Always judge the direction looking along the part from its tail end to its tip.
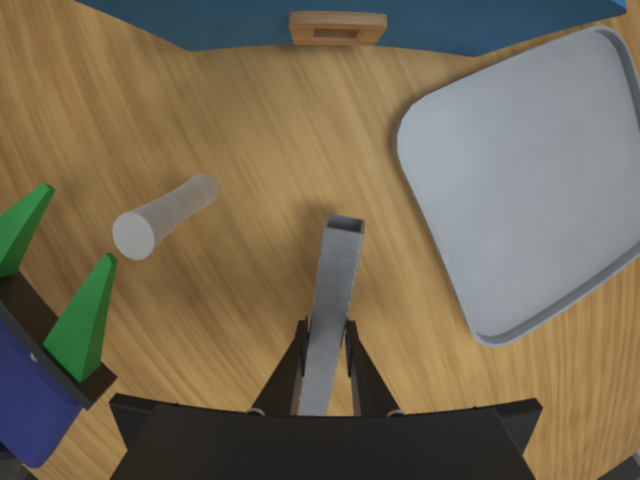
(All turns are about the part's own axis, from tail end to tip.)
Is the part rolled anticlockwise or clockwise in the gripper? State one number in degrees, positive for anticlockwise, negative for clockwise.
7
